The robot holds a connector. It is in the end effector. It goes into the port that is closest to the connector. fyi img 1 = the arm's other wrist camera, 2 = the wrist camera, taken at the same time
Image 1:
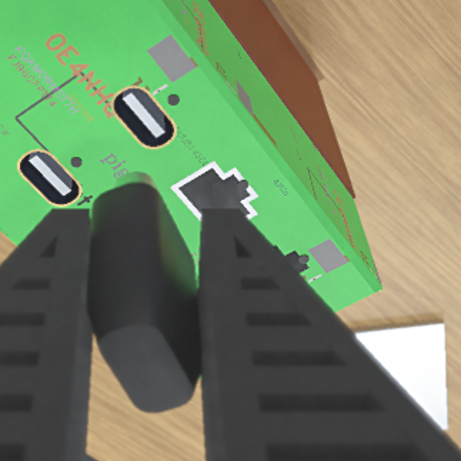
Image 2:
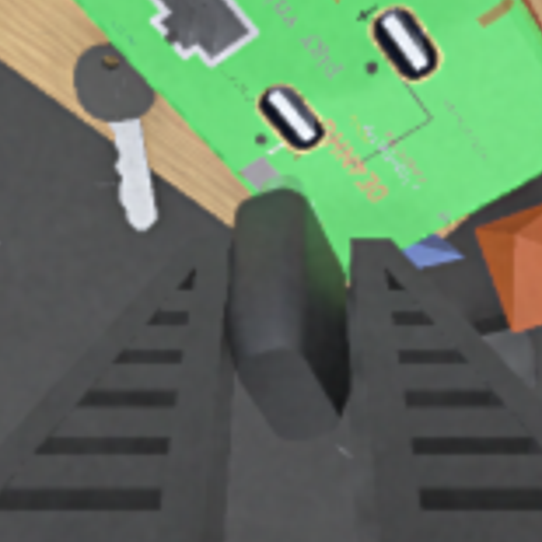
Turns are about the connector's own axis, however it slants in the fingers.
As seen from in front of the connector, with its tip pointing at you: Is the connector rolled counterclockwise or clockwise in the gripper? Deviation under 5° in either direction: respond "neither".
Clockwise
